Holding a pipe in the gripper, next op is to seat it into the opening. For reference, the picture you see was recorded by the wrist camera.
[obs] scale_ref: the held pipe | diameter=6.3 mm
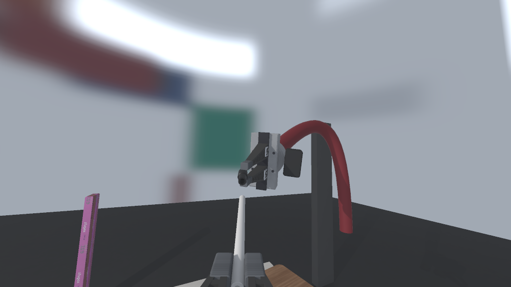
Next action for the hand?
Shift the pipe 1.2 mm left and 14.0 mm toward the camera. Then guide it straight in.

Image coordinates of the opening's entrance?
(242, 181)

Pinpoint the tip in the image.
(242, 197)

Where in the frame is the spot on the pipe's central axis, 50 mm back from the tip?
(240, 223)

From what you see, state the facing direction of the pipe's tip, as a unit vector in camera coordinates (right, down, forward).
[-0.05, -0.09, 0.99]

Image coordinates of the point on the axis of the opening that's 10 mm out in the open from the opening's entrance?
(242, 184)

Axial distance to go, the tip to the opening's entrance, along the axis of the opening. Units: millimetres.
Hard to tell at this size: probably 6 to 28 mm. A closer look would settle it.

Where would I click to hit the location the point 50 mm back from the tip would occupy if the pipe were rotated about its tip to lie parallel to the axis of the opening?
(240, 223)

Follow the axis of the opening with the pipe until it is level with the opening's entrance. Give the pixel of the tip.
(242, 193)

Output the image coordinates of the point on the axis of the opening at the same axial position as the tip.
(242, 185)
